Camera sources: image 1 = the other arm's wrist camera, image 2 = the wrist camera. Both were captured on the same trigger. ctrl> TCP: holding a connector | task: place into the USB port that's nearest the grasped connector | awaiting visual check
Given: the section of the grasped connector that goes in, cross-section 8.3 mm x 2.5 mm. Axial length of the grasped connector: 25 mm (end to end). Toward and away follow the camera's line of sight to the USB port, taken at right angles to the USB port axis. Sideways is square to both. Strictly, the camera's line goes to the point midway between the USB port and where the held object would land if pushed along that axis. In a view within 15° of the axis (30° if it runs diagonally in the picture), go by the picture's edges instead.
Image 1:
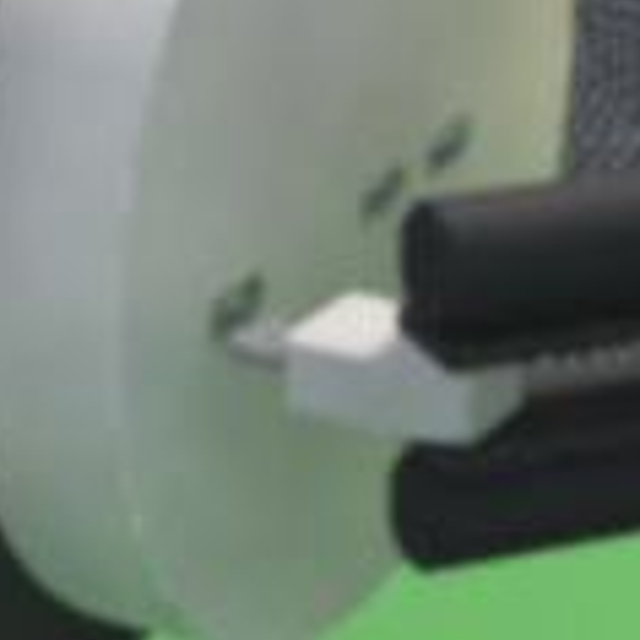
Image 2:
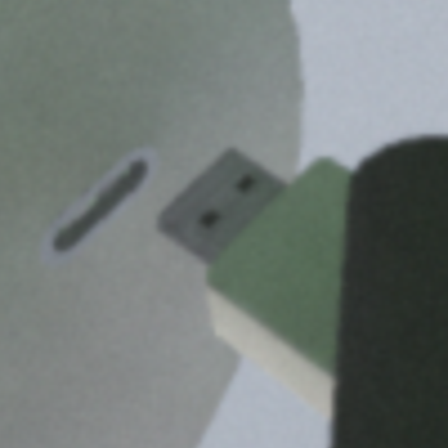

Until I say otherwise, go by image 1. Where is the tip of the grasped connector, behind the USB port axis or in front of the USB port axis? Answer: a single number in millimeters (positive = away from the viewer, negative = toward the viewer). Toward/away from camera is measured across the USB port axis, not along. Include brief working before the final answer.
Image 1: tip at (250, 337), USB port at (236, 307)
Image 2: tip at (195, 187), USB port at (101, 204)
Let g be the gap along the axis, d the offset away from image 1's camera, and s the offset downward in image 1
s ≈ 2.3 mm
In image 1 it looks 1.9 mm out along the axis: 0.89 g + 0.46 d = 1.9
In image 2 it looks 4.6 mm out along the axis: 0.84 g - 0.39 d - 0.39 s = 4.6
Solving: g = 4.5 mm, d = -4.5 mm
Answer: -4.5
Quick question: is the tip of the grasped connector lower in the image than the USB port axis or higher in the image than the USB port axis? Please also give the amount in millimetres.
Lower, 2.3 mm
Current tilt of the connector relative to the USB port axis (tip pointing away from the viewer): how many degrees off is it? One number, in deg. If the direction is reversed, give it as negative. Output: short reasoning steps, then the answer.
If it were straight, the connector would be seen about 63° from end-on
It's seen about 61° from end-on
Its tail end leans 63 - 61 = 2° toward the viewer, so its tip points away from the viewer
Answer: 2
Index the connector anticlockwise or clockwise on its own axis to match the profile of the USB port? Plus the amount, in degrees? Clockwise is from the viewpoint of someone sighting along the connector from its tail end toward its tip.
Anticlockwise, 3 degrees
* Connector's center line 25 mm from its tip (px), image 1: (494, 391)
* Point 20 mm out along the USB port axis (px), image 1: (427, 353)
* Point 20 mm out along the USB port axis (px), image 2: (309, 365)
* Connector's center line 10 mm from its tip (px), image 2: (300, 261)
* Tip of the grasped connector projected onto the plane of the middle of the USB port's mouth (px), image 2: (154, 157)
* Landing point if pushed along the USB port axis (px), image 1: (209, 326)
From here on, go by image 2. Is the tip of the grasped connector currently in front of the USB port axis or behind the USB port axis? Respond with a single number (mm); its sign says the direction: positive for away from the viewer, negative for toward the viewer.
1.7
